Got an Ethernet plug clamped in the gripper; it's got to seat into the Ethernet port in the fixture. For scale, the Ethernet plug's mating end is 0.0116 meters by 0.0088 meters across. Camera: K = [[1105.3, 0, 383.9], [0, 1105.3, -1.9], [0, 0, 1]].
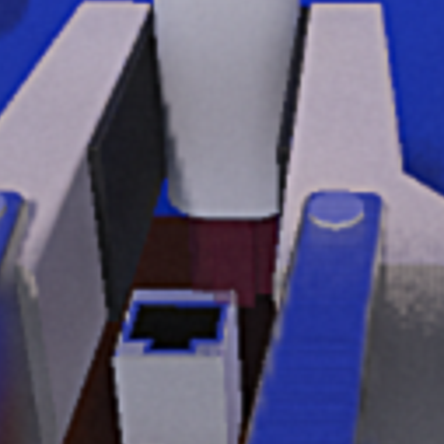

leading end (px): (239, 278)
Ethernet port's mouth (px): (176, 321)
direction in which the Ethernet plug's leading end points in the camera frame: [-0.02, 0.90, 0.43]
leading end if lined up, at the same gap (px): (172, 267)
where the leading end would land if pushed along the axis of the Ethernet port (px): (241, 333)
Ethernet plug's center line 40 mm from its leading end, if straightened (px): (225, 11)
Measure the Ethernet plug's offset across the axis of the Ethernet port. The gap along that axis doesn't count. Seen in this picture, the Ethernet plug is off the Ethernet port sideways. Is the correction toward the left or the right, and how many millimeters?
Toward the left, 8.8 mm
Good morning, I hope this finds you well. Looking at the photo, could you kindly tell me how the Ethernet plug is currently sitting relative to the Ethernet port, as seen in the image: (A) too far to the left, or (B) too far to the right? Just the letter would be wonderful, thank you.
B
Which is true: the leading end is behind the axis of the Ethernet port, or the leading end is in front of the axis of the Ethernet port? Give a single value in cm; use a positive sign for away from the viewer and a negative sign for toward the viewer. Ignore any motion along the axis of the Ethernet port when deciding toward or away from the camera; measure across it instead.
-0.39
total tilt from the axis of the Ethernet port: 1 degree
